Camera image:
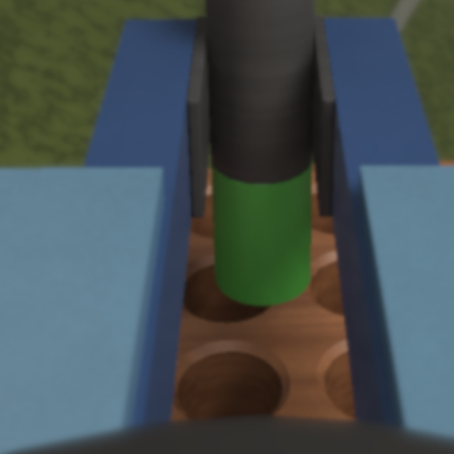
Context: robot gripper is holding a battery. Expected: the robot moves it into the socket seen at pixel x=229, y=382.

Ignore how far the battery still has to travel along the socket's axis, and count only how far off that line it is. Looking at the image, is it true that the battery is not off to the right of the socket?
No

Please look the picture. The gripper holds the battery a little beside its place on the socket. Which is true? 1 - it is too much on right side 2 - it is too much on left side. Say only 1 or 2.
1

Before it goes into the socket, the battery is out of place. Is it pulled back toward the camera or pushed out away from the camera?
Pushed out
